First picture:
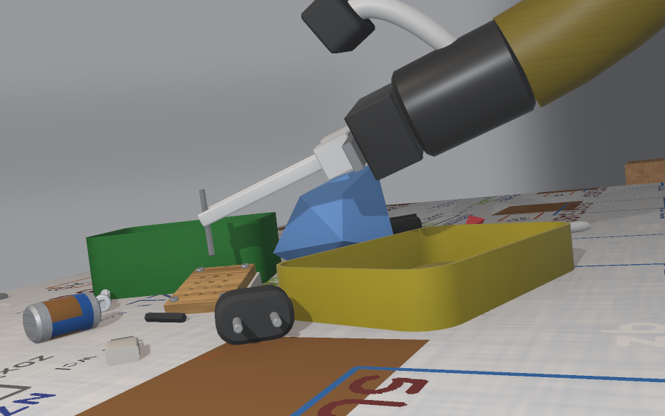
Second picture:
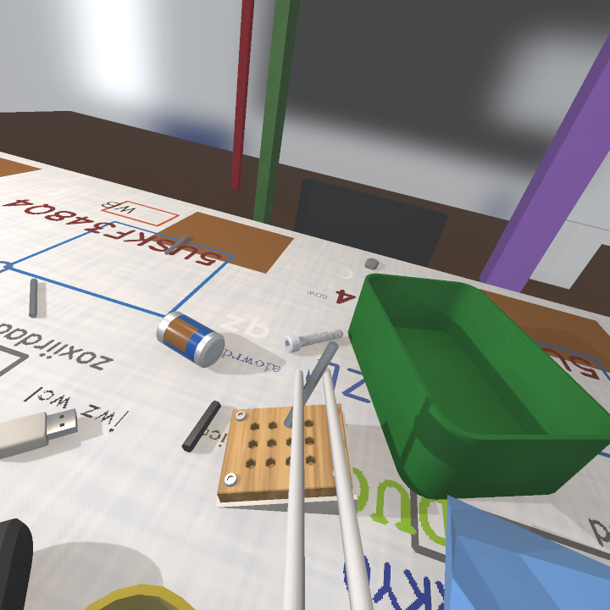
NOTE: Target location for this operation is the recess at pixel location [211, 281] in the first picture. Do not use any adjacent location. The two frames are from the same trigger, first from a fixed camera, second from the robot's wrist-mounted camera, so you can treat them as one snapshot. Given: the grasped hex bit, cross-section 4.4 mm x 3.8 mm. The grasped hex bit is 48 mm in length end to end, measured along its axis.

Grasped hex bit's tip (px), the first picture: (211, 255)
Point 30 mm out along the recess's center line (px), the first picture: (202, 241)
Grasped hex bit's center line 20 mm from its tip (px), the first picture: (207, 227)
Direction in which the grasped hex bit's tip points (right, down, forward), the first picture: [0.19, 0.96, -0.22]
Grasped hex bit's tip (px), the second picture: (287, 424)
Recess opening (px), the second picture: (291, 441)
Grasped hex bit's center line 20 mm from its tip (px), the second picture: (305, 393)
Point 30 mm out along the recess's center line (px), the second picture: (285, 401)
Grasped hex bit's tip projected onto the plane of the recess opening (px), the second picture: (291, 449)
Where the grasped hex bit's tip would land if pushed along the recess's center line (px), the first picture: (217, 280)
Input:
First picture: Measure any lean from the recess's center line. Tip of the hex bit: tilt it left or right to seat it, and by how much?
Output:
Right by 4°
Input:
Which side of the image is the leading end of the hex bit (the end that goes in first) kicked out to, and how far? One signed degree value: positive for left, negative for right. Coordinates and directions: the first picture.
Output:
4°
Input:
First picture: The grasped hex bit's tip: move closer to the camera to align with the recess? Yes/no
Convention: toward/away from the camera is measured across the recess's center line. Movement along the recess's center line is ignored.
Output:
No
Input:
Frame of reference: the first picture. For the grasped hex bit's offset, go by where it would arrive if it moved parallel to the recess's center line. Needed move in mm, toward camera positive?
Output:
-2 mm
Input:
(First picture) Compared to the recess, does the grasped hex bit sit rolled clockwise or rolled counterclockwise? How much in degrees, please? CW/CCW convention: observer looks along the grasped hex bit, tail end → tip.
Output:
Unclear from this view: probably between 6 deg clockwise and 25 deg counterclockwise. I'd look again from closer, or from another side.
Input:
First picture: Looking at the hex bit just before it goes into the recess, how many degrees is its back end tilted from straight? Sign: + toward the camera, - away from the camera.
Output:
-29°
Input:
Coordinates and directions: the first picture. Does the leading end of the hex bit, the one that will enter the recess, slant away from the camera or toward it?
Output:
toward
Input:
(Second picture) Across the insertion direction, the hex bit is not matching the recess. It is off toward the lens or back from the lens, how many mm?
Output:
Toward the lens, 4 mm.
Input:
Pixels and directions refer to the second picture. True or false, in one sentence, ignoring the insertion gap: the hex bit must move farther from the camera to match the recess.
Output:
True, it must move farther from the camera.
